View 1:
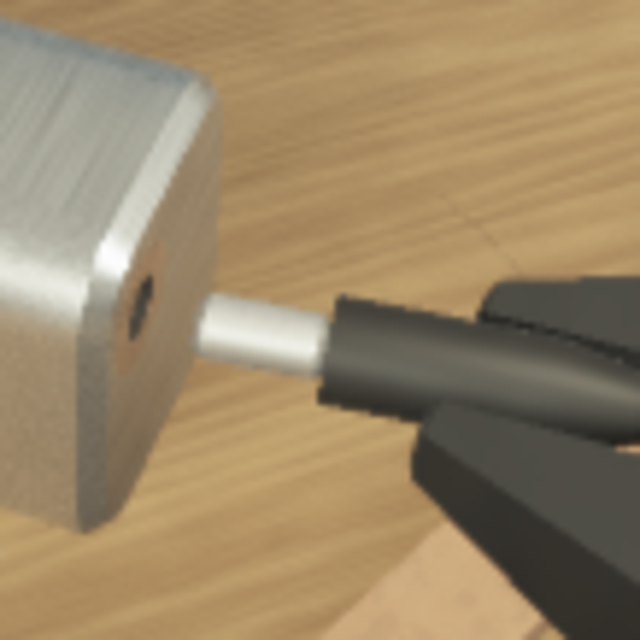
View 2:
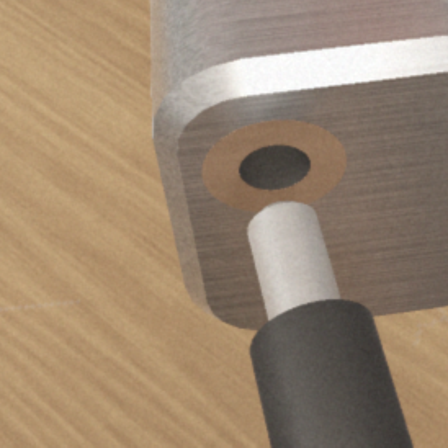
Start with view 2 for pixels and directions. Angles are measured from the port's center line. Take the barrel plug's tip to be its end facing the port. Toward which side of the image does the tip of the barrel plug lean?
Left
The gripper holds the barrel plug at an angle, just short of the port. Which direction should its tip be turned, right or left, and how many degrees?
Right, 7 degrees
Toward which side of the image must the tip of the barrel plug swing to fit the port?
Right
